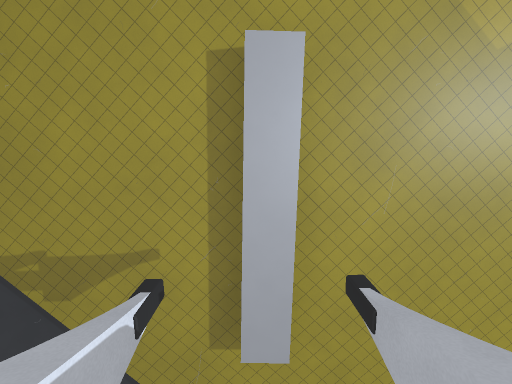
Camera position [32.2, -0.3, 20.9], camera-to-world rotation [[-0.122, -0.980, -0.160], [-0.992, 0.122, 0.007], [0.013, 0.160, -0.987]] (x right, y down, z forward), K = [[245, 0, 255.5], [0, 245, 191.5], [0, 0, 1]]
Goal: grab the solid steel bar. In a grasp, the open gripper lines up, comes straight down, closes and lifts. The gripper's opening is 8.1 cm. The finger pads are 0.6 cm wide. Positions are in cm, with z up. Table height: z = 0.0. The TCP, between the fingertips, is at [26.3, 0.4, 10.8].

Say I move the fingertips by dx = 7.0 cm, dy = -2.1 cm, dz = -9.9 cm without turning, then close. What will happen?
It swings in the fingers, since they grip too far from its center of mass.

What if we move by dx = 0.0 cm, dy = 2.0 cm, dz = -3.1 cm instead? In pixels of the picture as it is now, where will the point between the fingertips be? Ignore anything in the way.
[219, 261]

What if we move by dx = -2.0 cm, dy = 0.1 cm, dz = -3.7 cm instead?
[256, 283]
